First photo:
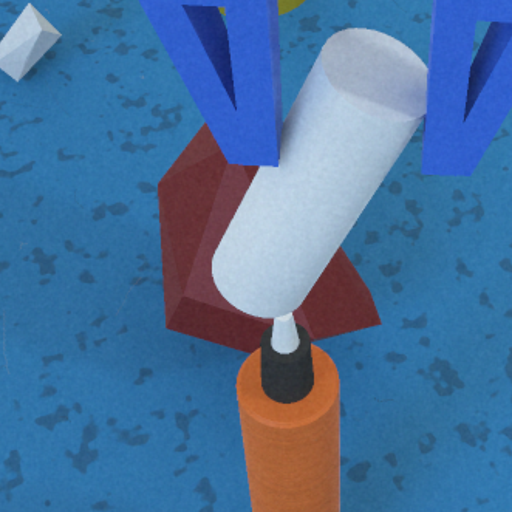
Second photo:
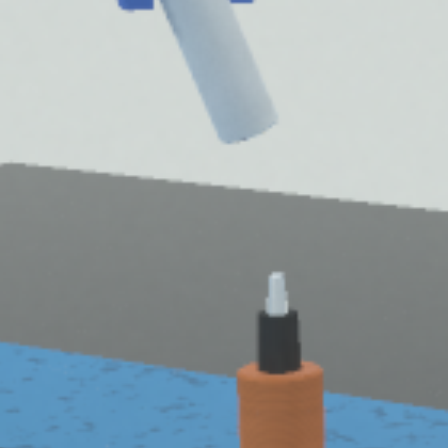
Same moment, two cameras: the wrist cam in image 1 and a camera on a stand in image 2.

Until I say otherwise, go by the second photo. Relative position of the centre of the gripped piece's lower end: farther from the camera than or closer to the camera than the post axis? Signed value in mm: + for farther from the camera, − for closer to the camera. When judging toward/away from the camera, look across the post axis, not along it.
11
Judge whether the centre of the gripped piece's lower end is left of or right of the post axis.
Left
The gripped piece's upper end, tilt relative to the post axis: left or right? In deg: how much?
Left, 20 deg
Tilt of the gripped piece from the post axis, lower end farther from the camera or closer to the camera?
Farther
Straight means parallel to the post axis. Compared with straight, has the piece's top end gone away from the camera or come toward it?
Toward
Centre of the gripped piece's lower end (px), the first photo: (259, 275)
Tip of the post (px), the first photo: (283, 314)
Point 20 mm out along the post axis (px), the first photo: (277, 220)
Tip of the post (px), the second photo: (276, 275)
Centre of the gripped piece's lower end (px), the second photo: (249, 129)
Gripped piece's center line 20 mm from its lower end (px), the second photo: (206, 29)
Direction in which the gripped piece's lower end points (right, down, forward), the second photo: [0.32, 0.87, 0.37]
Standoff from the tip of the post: 24 mm
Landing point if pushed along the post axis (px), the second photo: (254, 263)
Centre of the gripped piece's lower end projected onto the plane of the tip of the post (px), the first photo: (269, 389)
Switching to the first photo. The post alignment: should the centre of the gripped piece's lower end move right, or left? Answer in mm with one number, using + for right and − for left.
3
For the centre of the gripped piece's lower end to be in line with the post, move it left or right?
Right
